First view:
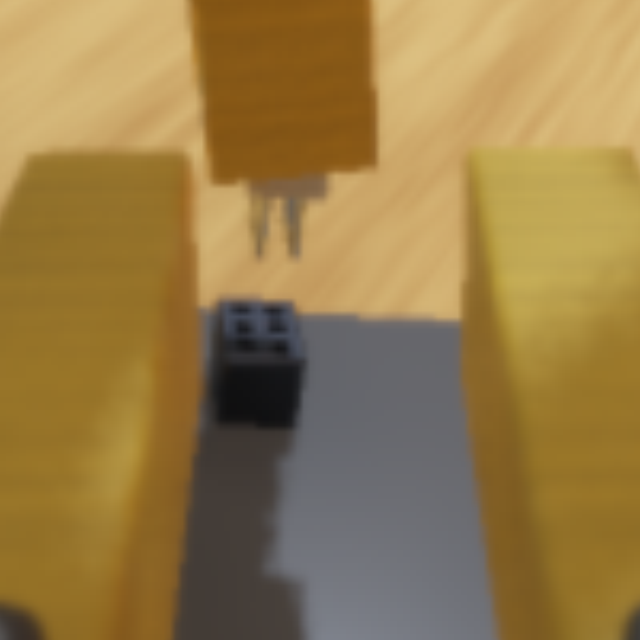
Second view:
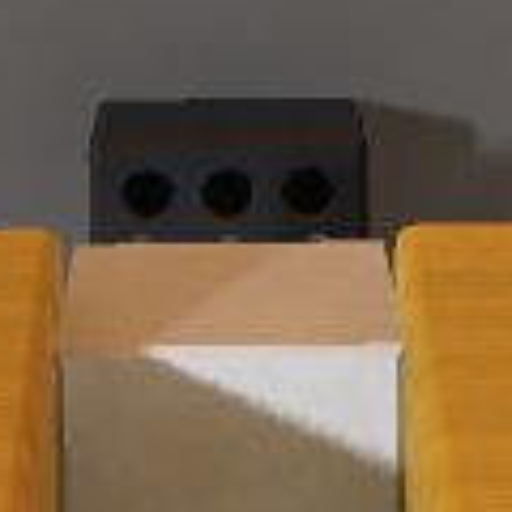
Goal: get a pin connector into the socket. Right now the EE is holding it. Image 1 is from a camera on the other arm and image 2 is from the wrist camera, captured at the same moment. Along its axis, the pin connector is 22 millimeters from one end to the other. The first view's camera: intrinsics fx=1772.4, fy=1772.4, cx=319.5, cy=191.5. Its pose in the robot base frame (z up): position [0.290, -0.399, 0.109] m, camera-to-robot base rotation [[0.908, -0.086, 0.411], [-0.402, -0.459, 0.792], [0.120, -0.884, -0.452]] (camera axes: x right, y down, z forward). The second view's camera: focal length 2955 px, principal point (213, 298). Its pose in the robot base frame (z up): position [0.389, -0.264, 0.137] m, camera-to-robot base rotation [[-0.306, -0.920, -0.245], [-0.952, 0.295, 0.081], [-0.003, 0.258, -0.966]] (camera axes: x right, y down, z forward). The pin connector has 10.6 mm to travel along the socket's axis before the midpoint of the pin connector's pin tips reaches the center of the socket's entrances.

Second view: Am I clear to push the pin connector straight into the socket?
Yes. It's lined up and straight, so guide it straight in.
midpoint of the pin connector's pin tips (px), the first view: (272, 239)
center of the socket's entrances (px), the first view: (260, 326)
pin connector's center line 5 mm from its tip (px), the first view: (278, 196)
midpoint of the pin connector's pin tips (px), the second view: (229, 293)
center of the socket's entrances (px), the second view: (229, 234)
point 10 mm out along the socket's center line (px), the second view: (229, 292)
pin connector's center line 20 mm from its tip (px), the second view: (230, 443)
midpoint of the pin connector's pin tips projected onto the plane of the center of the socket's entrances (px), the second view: (229, 231)
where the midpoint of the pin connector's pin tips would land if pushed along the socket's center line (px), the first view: (261, 326)
